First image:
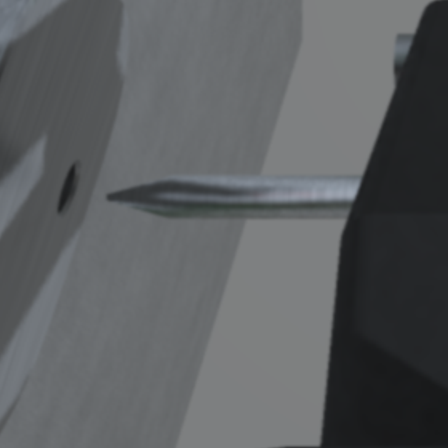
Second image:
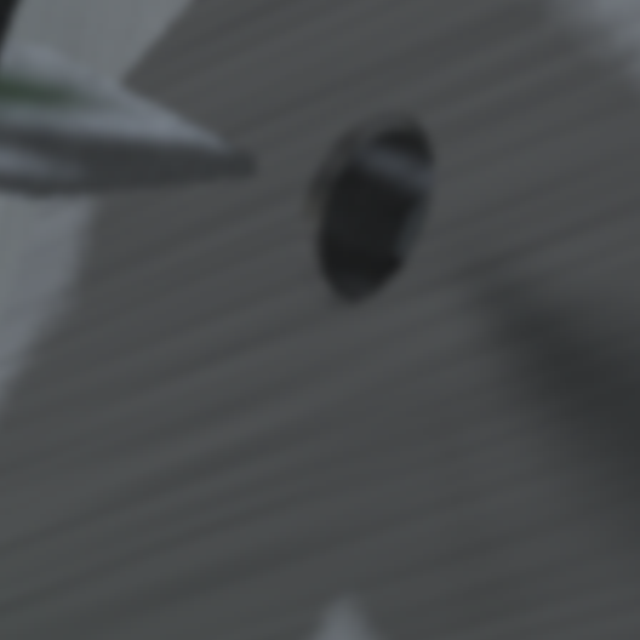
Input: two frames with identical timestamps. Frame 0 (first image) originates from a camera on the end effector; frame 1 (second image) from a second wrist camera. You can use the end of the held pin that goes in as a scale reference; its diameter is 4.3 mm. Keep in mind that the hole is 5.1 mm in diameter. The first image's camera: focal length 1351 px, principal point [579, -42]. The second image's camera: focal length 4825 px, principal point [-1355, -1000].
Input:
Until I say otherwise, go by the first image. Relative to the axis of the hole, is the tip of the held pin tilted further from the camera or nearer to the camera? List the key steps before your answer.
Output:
If it were straight, the held pin would be seen about 78° from end-on
It's seen about 71° from end-on
Its rear end leans 78 - 71 = 7° nearer to the camera, so its tip points further from the camera
Answer: further

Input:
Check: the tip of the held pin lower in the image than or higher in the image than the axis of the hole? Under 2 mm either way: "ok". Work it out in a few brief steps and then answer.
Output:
Tip at [107, 197], hole at [69, 188]
Gap along the axis ≈ 3.8 mm
Pushed straight in, it lands at [68, 188]
Its miss has a component of 0.4 px toward the top of the picture
Scale that way ≈ 10.42 px/mm
Offset = 0.4 / 10.42 = 0.0 mm
Answer: ok

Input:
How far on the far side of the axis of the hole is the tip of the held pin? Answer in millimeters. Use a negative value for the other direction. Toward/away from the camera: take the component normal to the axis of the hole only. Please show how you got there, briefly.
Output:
The first image: tip at [107, 197], hole at [69, 188]
The second image: tip at [251, 166], hole at [364, 208]
Let g be the gap along the axis, d the offset away from the first image's camera, and s the offset downward in the first image
s ≈ 0.0 mm
In the first image it looks 3.7 mm out along the axis: 0.97 g + 0.23 d = 3.7
In the second image it looks 0.3 mm across the axis (down is positive): -0.81 d - 0.58 s = 0.3
Solving: g = 3.9 mm, d = -0.4 mm
Answer: -0.4

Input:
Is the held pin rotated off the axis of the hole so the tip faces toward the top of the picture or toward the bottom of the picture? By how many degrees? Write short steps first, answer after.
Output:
Tip at [107, 197]
20 mm back along its center line: [308, 197]
If it were straight, that would be at [304, 243]
The difference has a component of 45.6 px toward the top of the picture
At about 10.28 px/mm, that's 45.6 / 10.28 = 4.4 mm
Its rear end leans asin(4.4 / 20) = 13° that way, so its tip points toward the bottom of the picture
Answer: down, 13°

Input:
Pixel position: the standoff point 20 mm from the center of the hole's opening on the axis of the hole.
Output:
[267, 235]

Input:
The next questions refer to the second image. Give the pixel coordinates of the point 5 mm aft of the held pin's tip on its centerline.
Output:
[84, 134]

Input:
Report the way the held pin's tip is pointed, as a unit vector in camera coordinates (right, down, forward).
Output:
[0.98, 0.20, 0.07]

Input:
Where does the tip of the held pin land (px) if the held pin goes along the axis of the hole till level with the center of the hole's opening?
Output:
[363, 219]
